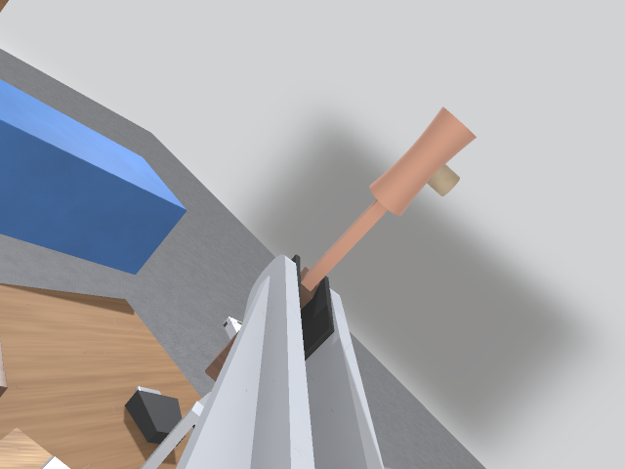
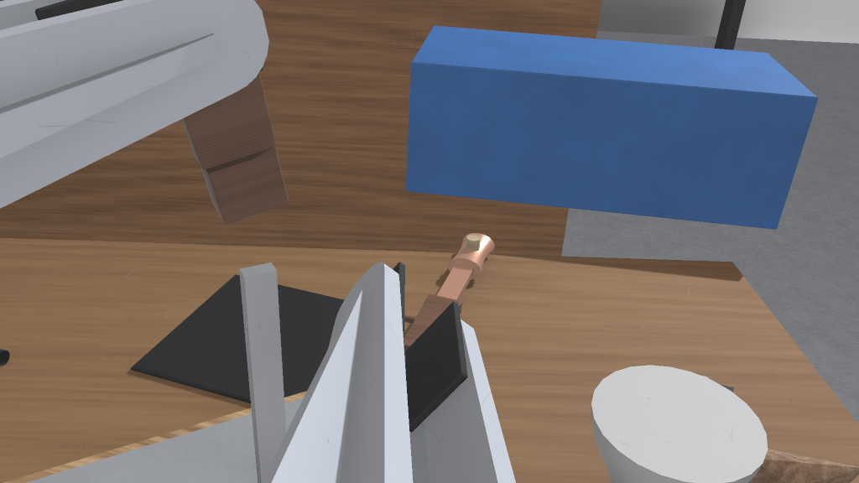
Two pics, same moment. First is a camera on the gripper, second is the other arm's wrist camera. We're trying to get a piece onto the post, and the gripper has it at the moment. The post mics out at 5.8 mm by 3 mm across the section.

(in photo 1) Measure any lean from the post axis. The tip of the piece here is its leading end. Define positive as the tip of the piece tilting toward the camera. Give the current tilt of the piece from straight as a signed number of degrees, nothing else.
-11

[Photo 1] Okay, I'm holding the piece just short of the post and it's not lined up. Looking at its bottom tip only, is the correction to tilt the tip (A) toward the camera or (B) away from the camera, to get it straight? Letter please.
A

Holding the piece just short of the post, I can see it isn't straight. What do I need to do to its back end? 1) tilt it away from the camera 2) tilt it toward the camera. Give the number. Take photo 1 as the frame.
1

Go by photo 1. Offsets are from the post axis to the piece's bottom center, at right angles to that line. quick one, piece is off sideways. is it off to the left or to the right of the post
to the left

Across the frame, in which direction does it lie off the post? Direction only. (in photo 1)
left

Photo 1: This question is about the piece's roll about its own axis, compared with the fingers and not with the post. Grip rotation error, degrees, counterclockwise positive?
-15°
